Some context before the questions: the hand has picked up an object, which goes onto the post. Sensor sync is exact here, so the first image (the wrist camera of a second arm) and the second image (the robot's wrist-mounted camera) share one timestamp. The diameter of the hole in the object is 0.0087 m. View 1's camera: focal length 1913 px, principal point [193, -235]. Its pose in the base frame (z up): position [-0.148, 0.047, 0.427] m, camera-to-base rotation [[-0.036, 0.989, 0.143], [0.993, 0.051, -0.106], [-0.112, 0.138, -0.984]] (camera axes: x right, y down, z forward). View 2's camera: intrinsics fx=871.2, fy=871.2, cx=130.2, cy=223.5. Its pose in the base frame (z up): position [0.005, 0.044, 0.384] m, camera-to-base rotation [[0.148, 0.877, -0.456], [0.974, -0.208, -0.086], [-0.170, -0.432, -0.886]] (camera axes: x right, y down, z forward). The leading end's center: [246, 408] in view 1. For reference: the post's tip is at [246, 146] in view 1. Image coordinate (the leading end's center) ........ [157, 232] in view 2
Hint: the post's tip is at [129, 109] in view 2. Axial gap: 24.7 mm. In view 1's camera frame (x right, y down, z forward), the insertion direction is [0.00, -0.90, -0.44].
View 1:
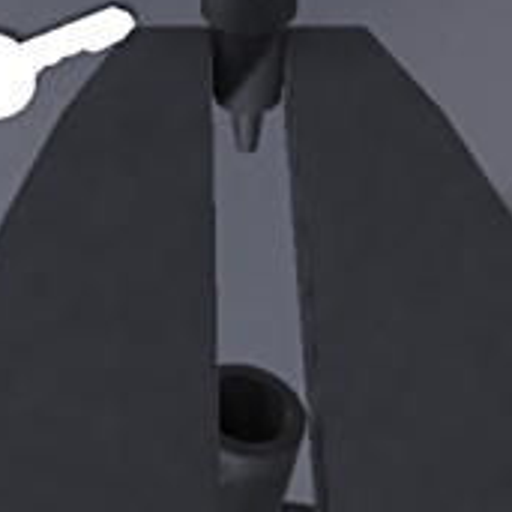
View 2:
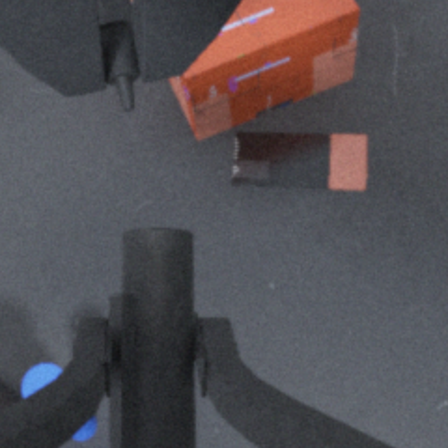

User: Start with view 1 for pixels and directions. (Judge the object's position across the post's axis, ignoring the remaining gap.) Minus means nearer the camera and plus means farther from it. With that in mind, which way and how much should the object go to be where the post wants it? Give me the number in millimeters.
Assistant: +8.6 mm

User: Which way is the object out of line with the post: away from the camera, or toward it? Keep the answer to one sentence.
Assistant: It is out of line toward the camera.

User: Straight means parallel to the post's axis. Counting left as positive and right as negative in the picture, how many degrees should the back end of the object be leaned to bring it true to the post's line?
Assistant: -11°

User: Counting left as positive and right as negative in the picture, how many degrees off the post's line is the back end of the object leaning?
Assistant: 11°
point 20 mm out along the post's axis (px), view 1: [244, 309]
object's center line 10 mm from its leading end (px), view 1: [225, 480]
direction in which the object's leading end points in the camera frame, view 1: [0.19, -0.87, -0.45]
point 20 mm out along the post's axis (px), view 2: [150, 215]
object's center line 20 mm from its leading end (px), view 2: [158, 352]
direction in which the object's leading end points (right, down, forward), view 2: [0.00, -0.99, 0.15]
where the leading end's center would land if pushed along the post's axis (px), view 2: [129, 95]
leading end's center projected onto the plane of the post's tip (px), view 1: [249, 204]
